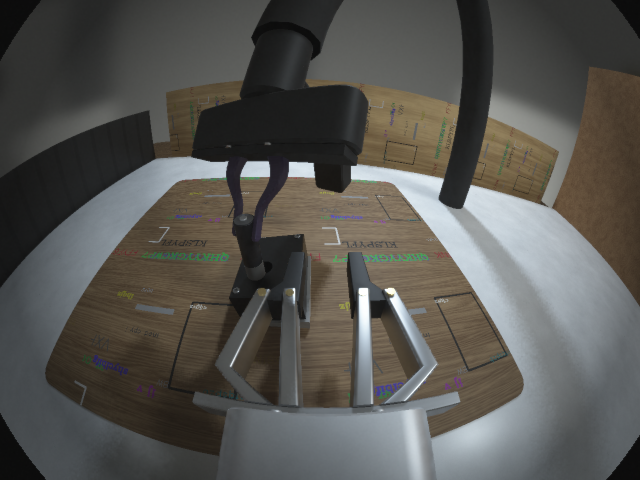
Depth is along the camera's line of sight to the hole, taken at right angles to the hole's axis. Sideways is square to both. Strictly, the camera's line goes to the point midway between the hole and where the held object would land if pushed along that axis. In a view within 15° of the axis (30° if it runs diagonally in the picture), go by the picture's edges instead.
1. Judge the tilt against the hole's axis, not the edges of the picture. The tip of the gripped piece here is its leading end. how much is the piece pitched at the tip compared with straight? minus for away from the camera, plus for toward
-5°

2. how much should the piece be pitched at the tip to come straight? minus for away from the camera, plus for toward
+5°

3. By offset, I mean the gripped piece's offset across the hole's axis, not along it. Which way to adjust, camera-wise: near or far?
Far.

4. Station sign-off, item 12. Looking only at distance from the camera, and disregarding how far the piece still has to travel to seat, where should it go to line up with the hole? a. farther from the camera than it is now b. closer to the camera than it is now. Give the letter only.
a

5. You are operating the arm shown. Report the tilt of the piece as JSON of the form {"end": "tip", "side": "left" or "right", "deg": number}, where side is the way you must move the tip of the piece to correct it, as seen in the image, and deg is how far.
{"end": "tip", "side": "right", "deg": 5}

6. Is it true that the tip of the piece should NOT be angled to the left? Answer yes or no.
yes

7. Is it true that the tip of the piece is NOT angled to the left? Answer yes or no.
no

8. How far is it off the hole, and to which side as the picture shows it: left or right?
7.0 mm to the left

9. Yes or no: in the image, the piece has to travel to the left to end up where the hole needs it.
No
